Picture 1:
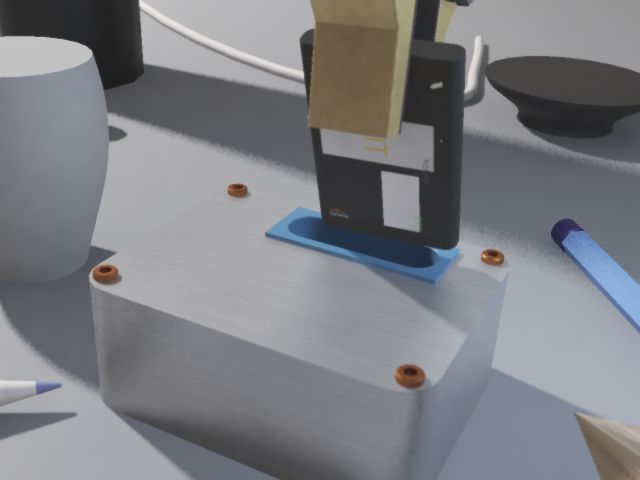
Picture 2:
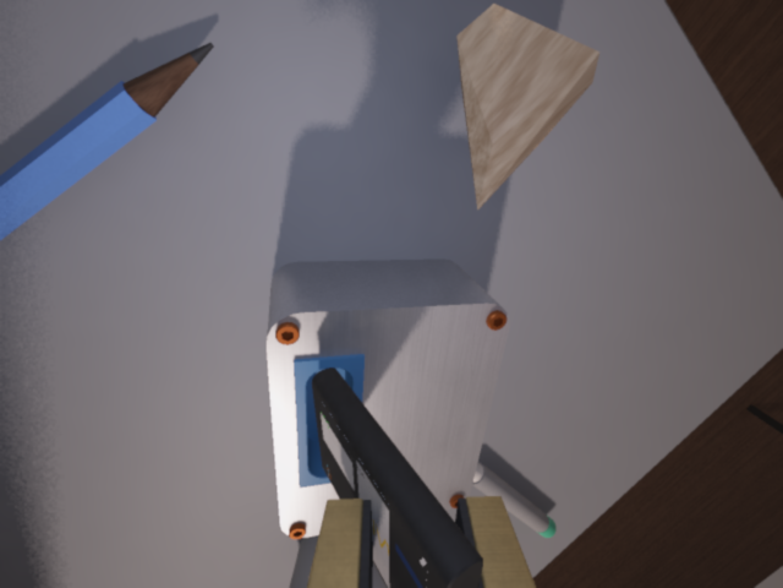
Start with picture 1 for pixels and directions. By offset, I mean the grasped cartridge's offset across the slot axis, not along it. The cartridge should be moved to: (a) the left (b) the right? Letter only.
a
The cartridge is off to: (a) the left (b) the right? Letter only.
b
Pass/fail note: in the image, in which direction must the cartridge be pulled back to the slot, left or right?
Left
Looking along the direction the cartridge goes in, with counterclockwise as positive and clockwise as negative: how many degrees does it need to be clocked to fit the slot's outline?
-5°
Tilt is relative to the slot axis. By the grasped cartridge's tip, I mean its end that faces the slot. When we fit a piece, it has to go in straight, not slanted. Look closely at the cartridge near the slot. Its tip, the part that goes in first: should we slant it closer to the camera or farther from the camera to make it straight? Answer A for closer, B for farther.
A
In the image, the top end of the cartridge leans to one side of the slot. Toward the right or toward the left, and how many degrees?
Toward the left, 6°
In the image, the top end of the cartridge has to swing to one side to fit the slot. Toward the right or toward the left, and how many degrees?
Toward the right, 6°
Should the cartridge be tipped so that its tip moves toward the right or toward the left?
Its tip should move toward the left.
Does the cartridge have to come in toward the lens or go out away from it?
out
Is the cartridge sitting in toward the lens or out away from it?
in
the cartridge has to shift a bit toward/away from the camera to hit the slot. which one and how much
away, 2.1 mm
